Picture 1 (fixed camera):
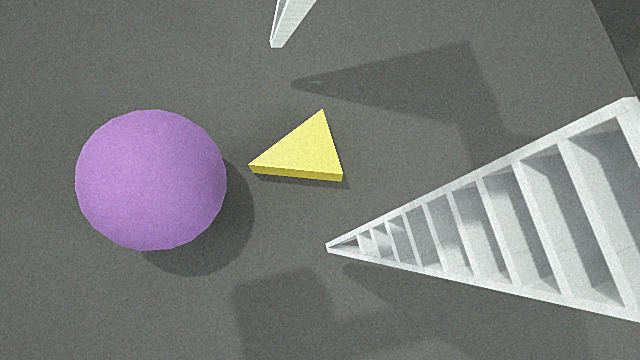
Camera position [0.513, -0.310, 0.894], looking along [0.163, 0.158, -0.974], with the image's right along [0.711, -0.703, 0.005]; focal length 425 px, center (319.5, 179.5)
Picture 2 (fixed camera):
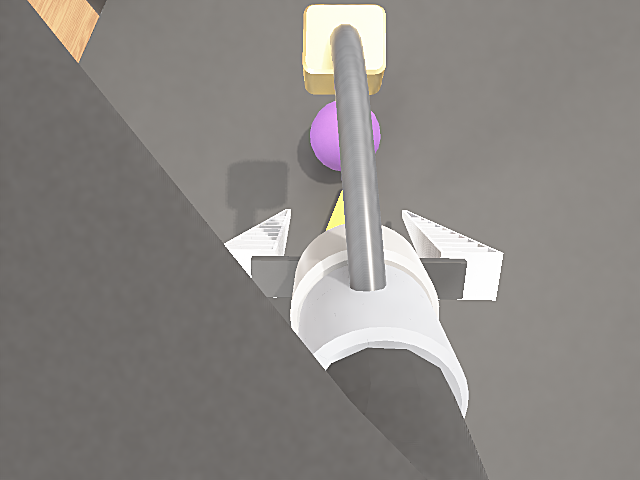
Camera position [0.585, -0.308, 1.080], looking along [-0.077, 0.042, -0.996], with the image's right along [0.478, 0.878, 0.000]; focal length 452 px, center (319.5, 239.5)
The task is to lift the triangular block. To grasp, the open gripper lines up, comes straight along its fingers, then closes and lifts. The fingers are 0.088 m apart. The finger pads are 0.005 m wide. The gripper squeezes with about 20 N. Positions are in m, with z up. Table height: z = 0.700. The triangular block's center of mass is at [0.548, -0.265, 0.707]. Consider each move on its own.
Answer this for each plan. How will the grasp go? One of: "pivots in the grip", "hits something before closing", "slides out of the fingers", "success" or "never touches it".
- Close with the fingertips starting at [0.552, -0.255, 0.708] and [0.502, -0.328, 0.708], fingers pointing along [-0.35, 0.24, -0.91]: hits something before closing
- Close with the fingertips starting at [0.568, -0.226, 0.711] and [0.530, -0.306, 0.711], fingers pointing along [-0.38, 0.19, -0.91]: success
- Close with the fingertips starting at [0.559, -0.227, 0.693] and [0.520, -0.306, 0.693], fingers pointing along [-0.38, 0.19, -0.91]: hits something before closing
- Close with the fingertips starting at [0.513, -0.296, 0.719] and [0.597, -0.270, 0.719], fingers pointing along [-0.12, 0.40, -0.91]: never touches it
